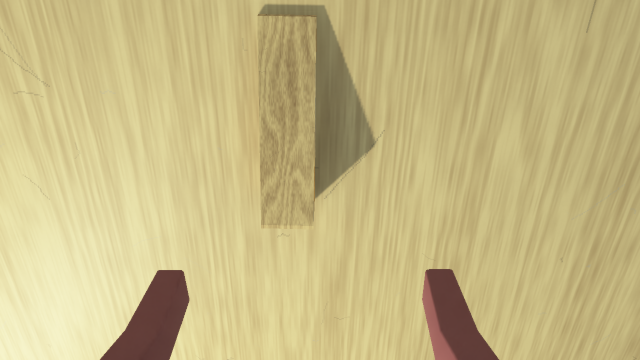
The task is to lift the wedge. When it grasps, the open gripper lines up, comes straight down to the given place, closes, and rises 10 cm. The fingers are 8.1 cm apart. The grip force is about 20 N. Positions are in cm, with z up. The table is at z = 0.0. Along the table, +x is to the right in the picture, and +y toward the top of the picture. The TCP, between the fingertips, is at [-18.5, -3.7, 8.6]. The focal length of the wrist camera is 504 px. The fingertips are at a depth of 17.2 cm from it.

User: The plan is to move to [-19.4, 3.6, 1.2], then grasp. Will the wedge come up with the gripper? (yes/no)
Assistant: no
